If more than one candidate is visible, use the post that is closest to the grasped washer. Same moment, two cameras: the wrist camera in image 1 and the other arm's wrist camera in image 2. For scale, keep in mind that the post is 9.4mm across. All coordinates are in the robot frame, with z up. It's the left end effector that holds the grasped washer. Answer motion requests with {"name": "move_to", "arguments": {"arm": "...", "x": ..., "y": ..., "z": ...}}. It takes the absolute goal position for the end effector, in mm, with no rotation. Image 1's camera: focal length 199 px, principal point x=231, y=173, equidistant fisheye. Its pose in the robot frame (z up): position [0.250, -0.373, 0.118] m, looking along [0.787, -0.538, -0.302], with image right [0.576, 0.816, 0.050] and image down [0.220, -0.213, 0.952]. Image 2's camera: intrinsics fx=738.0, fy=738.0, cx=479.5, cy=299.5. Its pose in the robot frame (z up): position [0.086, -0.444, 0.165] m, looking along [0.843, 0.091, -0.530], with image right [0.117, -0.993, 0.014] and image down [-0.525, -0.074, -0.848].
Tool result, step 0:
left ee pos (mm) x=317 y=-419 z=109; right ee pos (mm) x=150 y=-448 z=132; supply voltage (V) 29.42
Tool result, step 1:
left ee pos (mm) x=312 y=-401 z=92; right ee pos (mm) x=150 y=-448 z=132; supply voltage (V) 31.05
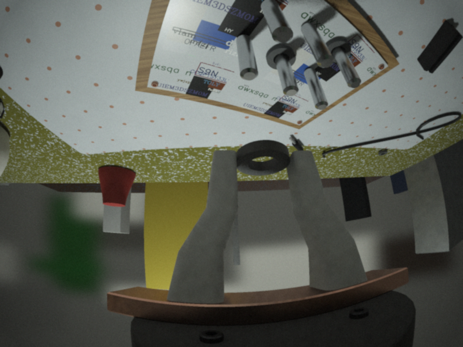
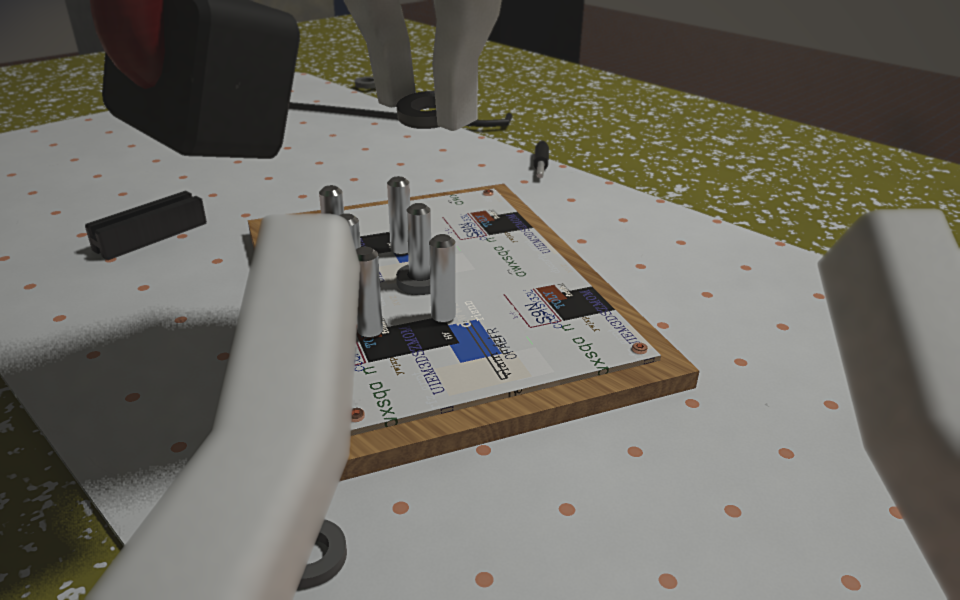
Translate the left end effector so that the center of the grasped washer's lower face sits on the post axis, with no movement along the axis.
{"name": "move_to", "arguments": {"arm": "left", "x": 316, "y": -404, "z": 92}}
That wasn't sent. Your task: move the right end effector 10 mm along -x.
{"name": "move_to", "arguments": {"arm": "right", "x": 140, "y": -448, "z": 132}}
